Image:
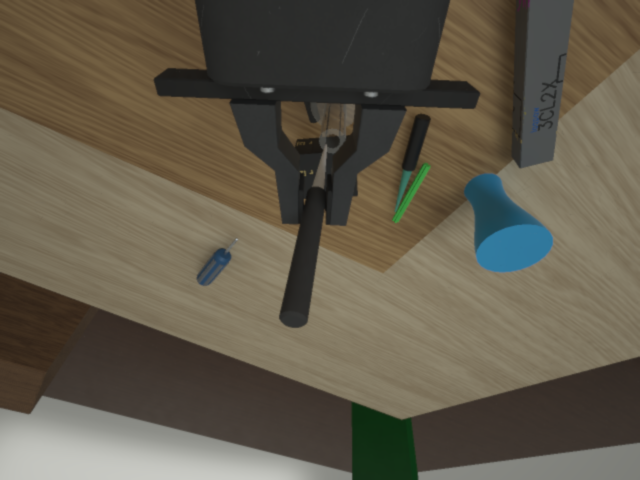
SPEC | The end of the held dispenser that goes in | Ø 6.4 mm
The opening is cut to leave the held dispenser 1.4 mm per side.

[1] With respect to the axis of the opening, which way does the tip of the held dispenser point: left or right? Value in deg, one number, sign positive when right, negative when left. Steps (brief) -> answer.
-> Tip at (326, 145)
50 mm back along its center line: (316, 197)
If it were straight, that would be at (320, 197)
The difference has a component of 4.0 px left
At about 2.11 px/mm, that's 4.0 / 2.11 = 1.9 mm
Its tail end leans asin(1.9 / 50) = 2° that way, so its tip points right
Answer: 2
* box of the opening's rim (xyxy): [324, 134, 340, 148]
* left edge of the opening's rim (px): (324, 140)
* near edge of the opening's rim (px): (333, 134)
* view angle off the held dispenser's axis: 29°
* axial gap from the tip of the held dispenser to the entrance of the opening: 5.2 mm
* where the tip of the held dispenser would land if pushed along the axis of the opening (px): (326, 141)
